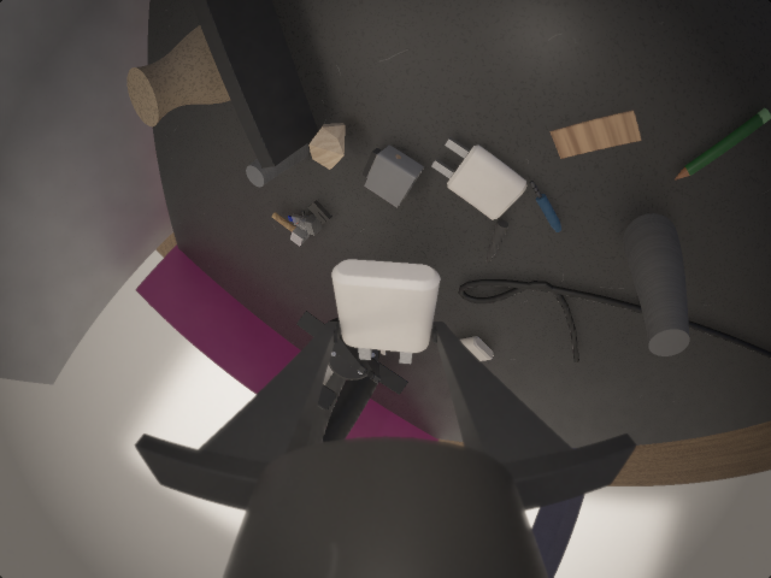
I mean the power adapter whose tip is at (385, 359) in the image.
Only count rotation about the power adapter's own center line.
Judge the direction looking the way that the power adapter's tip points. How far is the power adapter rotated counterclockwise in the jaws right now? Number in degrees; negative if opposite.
-7

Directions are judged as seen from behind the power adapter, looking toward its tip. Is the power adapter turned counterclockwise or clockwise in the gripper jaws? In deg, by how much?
7° clockwise

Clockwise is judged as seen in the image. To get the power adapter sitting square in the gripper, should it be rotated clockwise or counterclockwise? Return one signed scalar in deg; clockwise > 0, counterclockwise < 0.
-7

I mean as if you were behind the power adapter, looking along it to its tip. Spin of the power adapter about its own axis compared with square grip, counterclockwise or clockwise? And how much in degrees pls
7° clockwise
